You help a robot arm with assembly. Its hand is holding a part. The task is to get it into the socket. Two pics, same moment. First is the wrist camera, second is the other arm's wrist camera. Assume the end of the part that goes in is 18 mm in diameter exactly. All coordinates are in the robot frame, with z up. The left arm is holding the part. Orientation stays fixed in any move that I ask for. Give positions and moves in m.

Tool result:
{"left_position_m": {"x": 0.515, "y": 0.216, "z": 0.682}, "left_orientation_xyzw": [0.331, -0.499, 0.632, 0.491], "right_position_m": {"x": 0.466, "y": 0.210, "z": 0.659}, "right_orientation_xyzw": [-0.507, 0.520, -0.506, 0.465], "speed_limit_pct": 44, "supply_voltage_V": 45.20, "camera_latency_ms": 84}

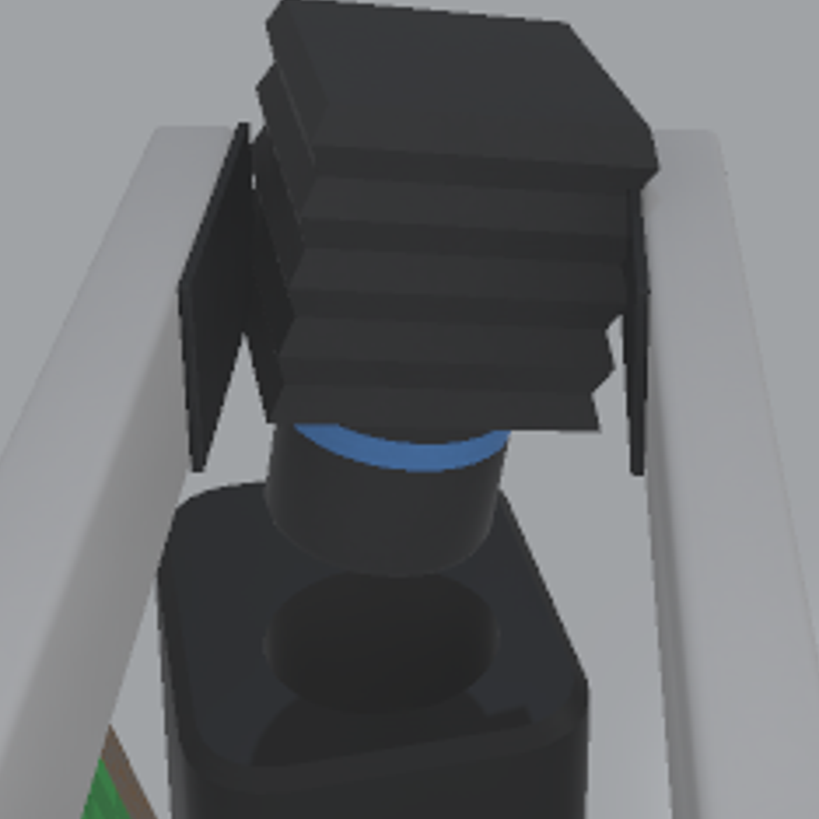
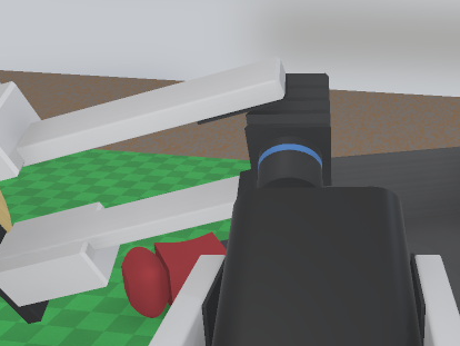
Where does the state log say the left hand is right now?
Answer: {"x": 0.515, "y": 0.216, "z": 0.682}

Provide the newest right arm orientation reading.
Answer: [-0.507, 0.520, -0.506, 0.465]

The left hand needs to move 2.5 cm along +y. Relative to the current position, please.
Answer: {"x": 0.000, "y": 0.025, "z": 0.000}
